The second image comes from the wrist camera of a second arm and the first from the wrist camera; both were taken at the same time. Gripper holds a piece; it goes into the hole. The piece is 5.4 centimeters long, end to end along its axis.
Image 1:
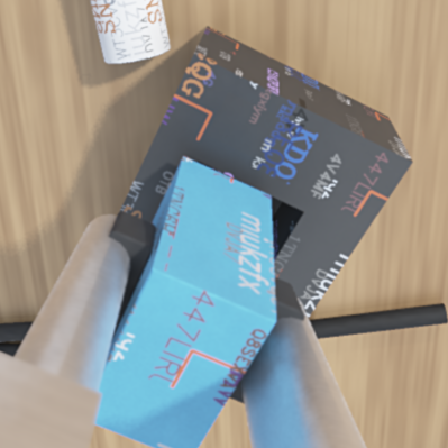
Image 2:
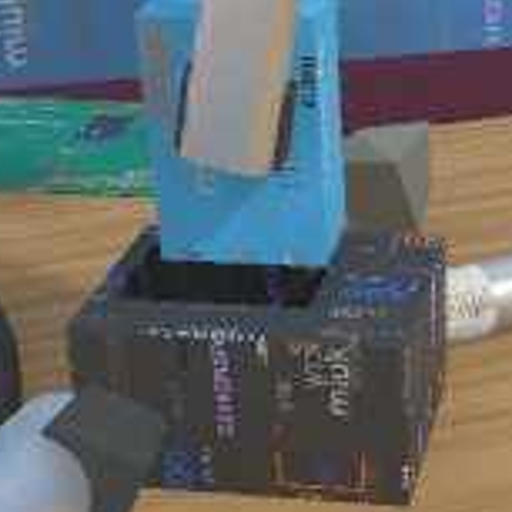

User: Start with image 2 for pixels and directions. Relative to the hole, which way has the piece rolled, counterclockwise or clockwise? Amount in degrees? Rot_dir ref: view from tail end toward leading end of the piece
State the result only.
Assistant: counterclockwise, 1 degree

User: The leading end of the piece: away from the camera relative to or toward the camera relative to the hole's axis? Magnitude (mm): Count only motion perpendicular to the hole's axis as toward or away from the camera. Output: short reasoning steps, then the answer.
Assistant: Image 2: leading end at x=255, y=242, hole at x=227, y=275
Image 1: leading end at x=196, y=236, hole at x=213, y=254
Let g be the gap along the axis, d the offset away from image 2's camera, and s the offset to the right in image 2
s ≈ 6.8 mm
In image 2 it looks 6.7 mm out along the axis: 0.92 g + 0.4 d = 6.7
In image 1 it looks -4.9 mm across the axis (right is positive): -1.0 d + 0.03 s = -4.9
Solving: g = 5.1 mm, d = 5.1 mm
Answer: away, 5.1 mm

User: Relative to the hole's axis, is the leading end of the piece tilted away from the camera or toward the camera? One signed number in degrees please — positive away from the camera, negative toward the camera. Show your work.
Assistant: If it were straight, the piece would be seen about 67° from end-on
It's seen about 66° from end-on
Its tail end leans 67 - 66 = 1° toward the camera, so its leading end points away from the camera
Answer: 1
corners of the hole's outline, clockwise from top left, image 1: x=197, y=160, x=304, y=212, x=227, y=338, x=129, y=293
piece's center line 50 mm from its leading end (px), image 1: x=174, y=361
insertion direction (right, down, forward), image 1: [0.11, -0.42, 0.90]
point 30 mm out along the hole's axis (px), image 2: x=216, y=144
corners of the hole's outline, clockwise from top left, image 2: x=153, y=244, x=336, y=252, x=308, y=308, x=111, y=298
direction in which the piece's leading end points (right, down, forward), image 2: [0.03, 0.85, 0.52]
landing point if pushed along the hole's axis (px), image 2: x=257, y=263
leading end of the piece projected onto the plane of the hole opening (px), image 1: x=198, y=227

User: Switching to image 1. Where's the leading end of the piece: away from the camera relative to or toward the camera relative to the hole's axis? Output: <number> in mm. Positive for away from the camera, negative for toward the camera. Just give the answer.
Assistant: -6.8

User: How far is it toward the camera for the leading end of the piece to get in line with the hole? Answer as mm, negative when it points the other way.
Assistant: -6.8
